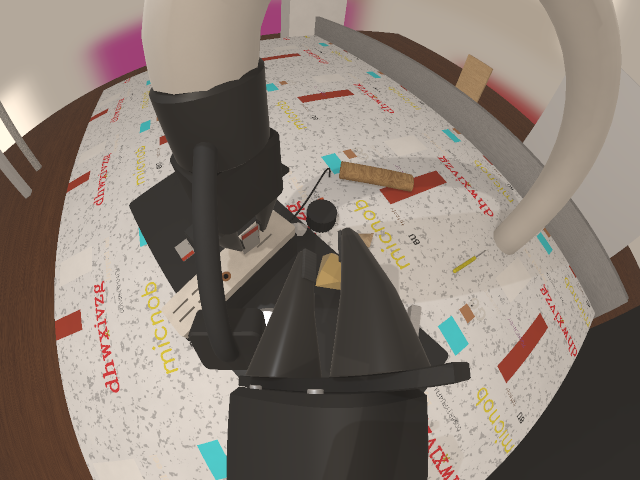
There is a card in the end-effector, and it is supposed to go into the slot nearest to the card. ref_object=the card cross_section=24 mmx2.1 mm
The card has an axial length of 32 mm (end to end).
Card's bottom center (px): [251, 248]
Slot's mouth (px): [264, 240]
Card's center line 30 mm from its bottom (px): [250, 230]
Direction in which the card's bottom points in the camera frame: [-0.16, 0.64, 0.75]
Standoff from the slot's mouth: 3.6 mm
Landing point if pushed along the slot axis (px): [252, 249]

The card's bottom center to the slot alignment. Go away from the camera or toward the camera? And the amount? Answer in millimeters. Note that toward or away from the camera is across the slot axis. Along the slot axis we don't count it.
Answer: Away, 7.9 mm

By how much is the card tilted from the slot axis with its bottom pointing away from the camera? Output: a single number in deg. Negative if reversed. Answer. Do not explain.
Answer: -8

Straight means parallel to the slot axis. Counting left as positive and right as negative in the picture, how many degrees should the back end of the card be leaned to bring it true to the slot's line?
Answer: 8°

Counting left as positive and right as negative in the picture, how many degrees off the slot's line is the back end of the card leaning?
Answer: -8°

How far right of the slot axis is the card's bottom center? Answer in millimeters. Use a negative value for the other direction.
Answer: -16.7
